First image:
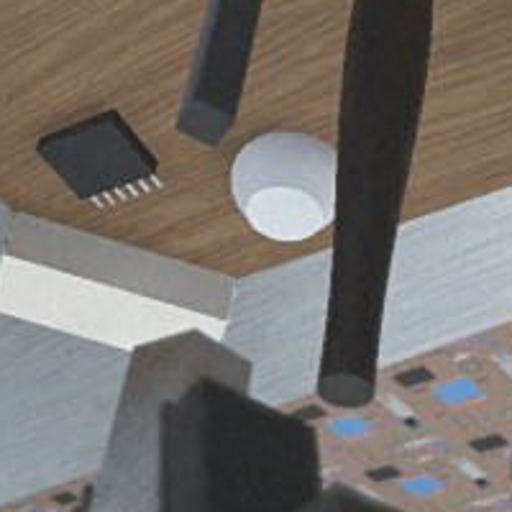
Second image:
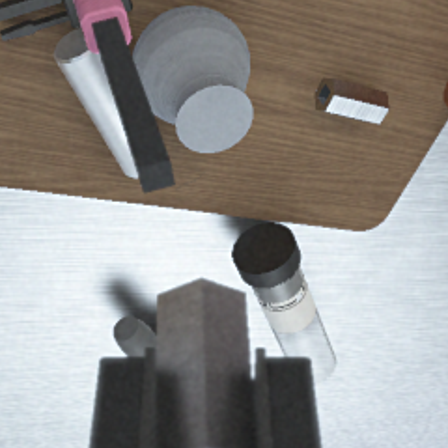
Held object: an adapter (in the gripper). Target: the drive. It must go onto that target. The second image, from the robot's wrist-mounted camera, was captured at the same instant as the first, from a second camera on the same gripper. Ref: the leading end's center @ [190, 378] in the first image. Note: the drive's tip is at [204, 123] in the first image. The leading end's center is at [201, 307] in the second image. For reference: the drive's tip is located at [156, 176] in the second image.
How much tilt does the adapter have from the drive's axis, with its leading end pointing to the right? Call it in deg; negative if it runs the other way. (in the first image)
0

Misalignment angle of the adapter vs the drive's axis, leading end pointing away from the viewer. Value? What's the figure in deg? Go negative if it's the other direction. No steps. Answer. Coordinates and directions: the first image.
14

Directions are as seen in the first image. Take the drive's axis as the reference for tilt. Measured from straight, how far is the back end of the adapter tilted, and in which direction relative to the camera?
14°, toward the camera

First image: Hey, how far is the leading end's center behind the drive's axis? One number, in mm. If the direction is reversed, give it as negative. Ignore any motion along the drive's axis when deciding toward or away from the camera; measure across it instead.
1.1

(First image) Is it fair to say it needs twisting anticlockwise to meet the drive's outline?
Yes
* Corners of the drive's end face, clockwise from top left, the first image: [193, 97], [236, 119], [215, 148], [173, 128]
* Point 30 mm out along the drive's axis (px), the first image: [160, 298]
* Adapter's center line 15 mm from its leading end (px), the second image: [204, 391]
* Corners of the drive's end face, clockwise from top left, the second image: [137, 168], [170, 159], [175, 185], [143, 193]
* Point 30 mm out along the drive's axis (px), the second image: [194, 287]
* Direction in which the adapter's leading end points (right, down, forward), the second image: [-0.03, -0.79, 0.61]
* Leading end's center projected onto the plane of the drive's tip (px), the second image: [149, 154]
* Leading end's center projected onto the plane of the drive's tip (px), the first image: [243, 139]
